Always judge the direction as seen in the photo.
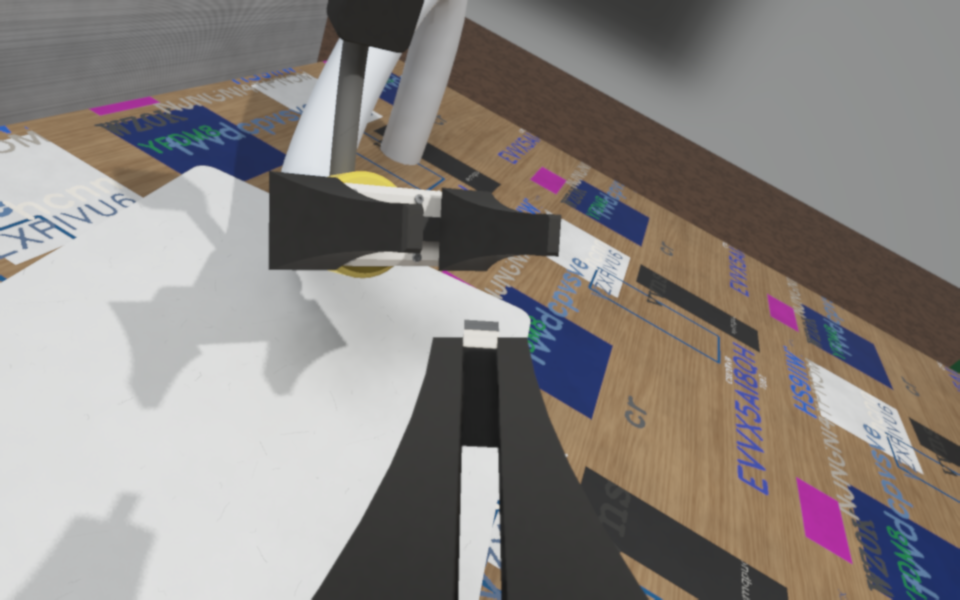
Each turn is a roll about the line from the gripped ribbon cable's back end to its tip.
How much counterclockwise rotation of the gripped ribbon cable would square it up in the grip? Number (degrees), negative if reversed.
5
